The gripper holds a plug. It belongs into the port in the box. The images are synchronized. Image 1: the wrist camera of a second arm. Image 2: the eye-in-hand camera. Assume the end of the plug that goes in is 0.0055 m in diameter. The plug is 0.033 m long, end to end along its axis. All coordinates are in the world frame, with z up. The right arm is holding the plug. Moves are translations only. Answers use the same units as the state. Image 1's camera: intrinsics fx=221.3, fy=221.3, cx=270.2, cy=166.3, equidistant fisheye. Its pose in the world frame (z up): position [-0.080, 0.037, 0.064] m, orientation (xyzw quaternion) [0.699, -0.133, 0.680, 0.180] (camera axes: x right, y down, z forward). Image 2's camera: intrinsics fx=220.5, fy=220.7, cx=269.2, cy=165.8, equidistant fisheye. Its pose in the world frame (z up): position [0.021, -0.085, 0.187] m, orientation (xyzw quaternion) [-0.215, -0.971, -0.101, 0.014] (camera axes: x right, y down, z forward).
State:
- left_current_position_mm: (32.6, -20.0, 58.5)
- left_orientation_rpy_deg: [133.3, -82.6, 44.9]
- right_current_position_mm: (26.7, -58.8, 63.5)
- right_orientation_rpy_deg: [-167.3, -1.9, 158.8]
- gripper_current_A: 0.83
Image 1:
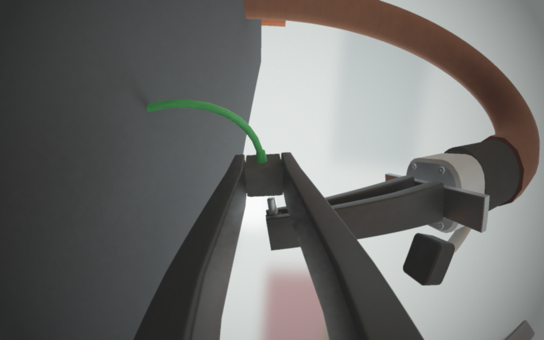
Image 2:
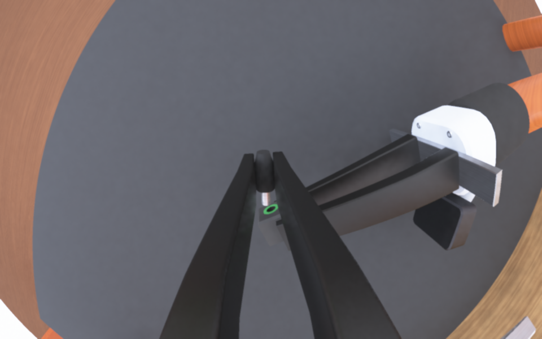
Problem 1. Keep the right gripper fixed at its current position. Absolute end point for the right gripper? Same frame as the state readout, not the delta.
(26.7, -58.8, 63.5)

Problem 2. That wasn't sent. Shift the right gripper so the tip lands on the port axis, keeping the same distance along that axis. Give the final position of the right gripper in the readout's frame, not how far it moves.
(26.2, -59.2, 58.8)
